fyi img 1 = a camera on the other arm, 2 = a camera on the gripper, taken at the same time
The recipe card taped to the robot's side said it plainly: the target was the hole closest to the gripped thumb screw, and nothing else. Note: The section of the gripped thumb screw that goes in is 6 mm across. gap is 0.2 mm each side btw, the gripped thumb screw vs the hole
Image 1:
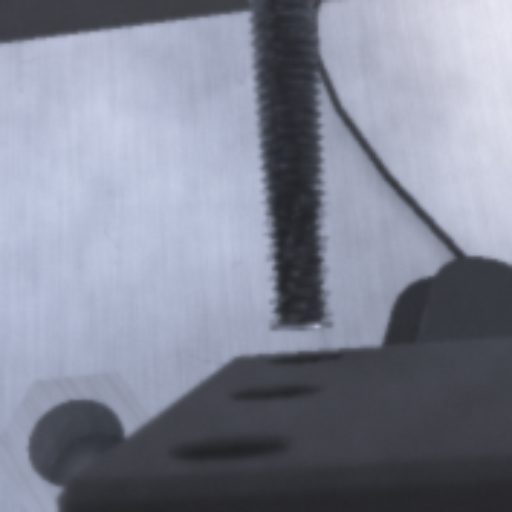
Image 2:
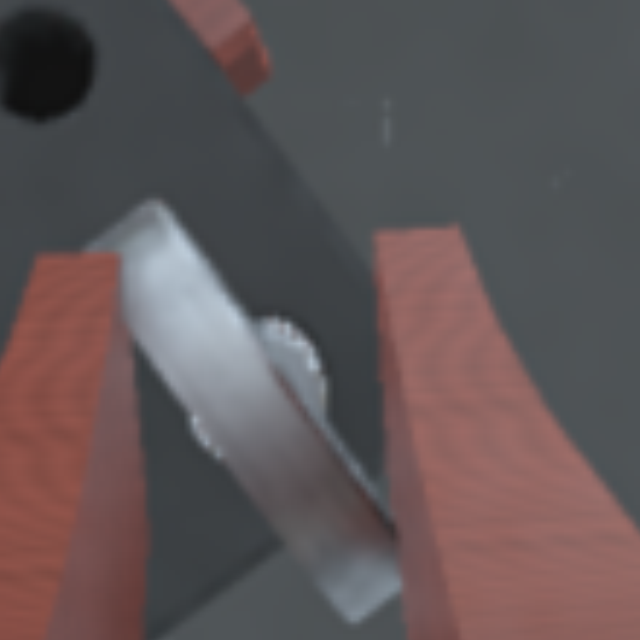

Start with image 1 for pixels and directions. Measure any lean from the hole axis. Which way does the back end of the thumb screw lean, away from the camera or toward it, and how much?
Away from the camera, 2 degrees.
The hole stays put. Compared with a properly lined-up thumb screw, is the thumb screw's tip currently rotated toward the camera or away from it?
The tip is rotated 2° toward the camera.
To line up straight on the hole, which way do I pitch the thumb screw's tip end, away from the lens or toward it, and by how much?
Away from the lens, 2°
